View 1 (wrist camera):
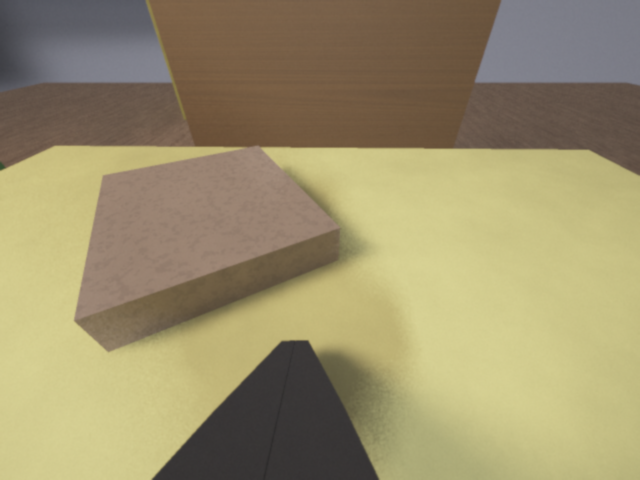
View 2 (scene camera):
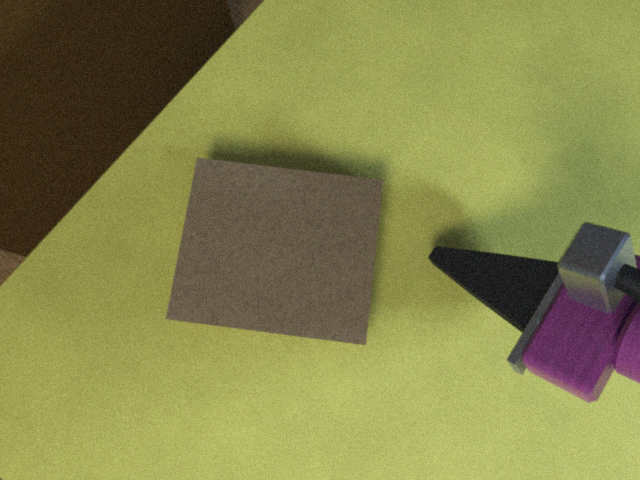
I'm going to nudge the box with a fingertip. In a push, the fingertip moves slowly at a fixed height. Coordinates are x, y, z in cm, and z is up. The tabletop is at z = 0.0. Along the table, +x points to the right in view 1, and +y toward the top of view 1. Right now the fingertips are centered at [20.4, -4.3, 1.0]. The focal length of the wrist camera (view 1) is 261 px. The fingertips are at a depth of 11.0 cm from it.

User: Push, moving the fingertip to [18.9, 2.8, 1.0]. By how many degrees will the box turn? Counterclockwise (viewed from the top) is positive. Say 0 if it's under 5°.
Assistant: 10
